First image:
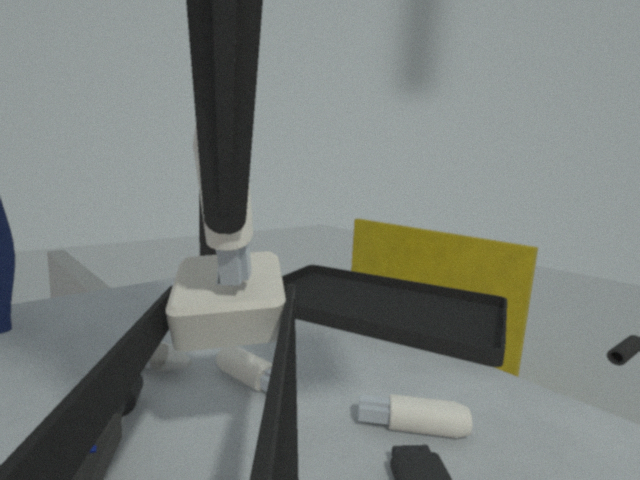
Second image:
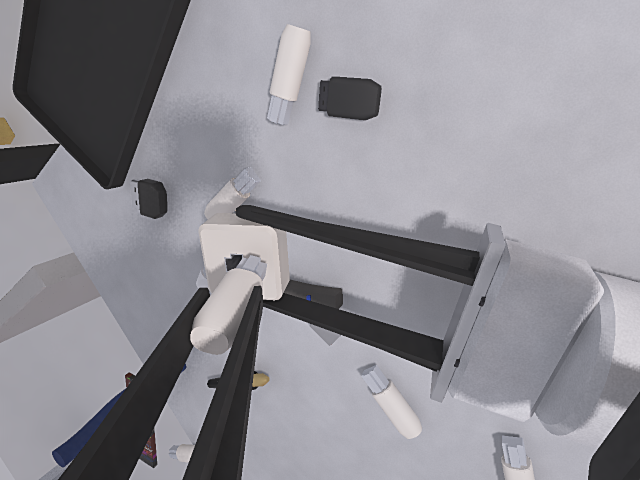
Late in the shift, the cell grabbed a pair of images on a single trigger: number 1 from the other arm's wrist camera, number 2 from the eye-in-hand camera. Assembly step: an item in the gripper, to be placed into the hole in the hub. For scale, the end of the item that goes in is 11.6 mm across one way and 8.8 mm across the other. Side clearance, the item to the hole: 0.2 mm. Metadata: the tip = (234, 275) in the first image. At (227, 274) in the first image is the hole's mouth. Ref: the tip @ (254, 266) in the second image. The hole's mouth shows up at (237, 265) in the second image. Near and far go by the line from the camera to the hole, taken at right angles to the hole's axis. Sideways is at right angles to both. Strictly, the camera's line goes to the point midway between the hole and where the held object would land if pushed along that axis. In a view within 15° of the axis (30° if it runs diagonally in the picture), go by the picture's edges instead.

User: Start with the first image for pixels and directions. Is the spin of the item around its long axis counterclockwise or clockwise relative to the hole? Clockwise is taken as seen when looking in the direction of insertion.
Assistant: Clockwise

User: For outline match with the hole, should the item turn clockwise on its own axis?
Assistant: No

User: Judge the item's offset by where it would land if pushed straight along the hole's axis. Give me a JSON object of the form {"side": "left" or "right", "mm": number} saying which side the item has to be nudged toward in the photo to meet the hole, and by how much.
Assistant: {"side": "left", "mm": 2.4}

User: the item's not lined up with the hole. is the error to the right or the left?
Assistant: to the right

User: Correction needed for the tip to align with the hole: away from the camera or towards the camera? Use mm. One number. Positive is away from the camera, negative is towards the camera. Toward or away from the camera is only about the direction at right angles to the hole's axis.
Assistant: 11.1

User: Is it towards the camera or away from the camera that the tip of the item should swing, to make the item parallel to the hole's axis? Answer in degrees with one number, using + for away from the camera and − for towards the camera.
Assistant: -3

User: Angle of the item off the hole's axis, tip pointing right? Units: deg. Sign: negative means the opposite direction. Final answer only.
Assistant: 0
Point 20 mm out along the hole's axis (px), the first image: (222, 227)
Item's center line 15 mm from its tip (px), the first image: (230, 238)
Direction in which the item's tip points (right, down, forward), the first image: [-0.02, 0.87, 0.49]
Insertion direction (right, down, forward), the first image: [-0.02, 0.90, 0.45]
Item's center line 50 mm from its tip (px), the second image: (212, 335)
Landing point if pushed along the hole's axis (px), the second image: (258, 260)
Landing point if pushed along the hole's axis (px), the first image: (236, 290)
